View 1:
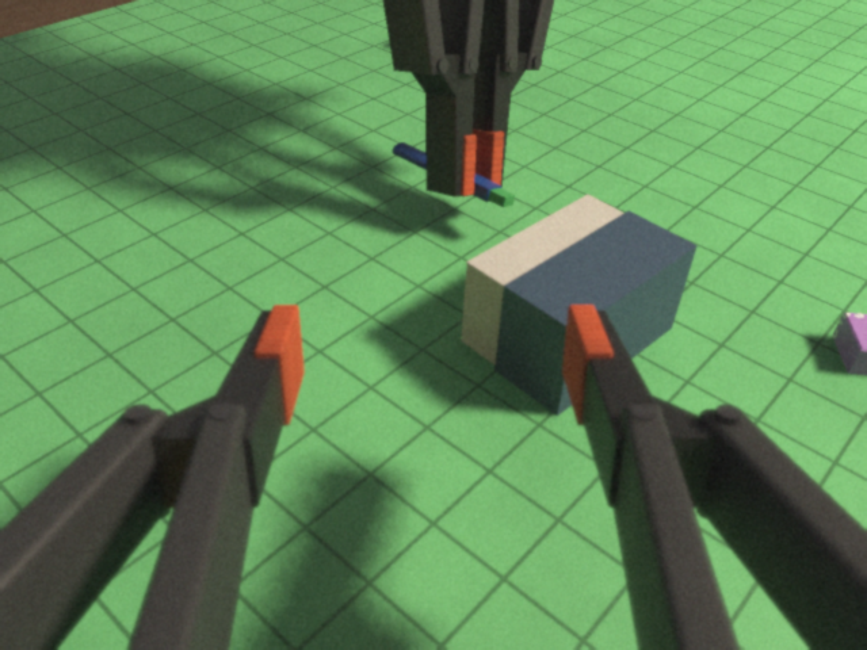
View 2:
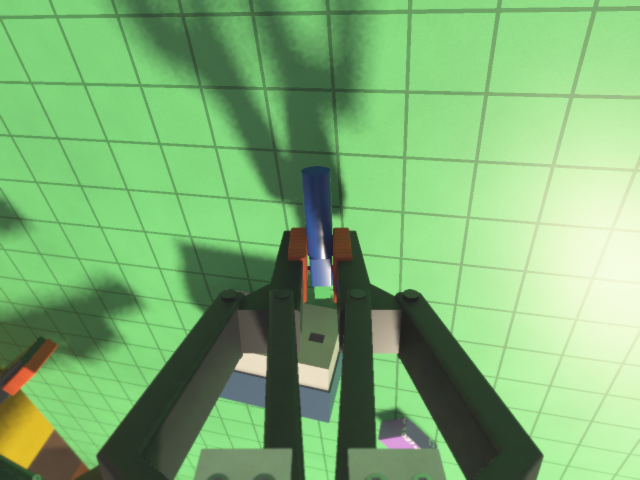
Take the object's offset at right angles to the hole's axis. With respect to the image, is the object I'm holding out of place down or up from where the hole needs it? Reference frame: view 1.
up
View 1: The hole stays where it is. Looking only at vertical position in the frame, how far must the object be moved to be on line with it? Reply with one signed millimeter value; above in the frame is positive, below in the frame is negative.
-1.8 mm
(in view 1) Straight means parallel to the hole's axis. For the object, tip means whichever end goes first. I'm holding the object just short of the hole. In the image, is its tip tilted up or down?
Up
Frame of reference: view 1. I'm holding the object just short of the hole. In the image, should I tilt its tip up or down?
Down
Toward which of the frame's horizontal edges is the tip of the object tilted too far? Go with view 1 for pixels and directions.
Toward the top edge
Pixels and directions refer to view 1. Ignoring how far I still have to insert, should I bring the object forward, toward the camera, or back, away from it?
I should bring it forward.
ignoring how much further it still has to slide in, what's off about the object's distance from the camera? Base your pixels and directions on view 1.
it's too far
